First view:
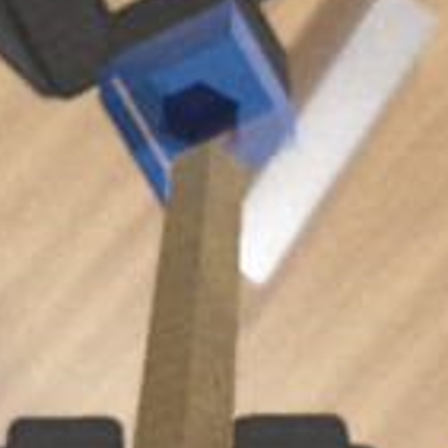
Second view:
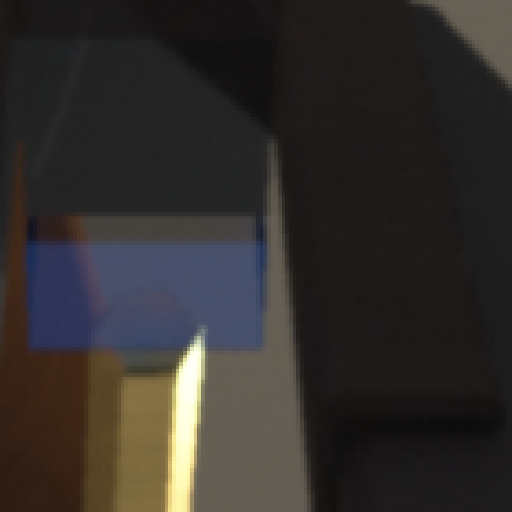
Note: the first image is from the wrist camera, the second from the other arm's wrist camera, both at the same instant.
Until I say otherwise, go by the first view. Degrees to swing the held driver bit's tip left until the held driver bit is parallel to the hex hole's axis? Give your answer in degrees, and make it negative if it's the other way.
+2

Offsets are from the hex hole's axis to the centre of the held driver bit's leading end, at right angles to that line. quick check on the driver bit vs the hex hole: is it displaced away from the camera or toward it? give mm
away from the camera, 1.2 mm

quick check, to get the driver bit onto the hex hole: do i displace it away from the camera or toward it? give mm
toward the camera, 1.2 mm

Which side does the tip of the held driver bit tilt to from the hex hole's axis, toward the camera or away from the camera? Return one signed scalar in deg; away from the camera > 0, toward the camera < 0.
-1

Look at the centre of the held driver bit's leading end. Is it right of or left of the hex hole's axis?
Right

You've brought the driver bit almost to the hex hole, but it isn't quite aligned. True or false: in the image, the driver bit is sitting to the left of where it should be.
False

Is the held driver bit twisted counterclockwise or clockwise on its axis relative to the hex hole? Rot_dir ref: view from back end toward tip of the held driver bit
Clockwise
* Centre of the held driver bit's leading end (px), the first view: [206, 177]
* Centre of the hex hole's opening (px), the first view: [197, 124]
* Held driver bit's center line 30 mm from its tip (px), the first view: [186, 395]
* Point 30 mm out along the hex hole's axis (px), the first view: [193, 308]
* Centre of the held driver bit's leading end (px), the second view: [147, 328]
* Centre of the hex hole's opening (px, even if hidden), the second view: [146, 263]
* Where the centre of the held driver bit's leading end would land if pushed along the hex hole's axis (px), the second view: [147, 240]
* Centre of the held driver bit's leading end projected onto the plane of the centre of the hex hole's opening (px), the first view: [207, 139]
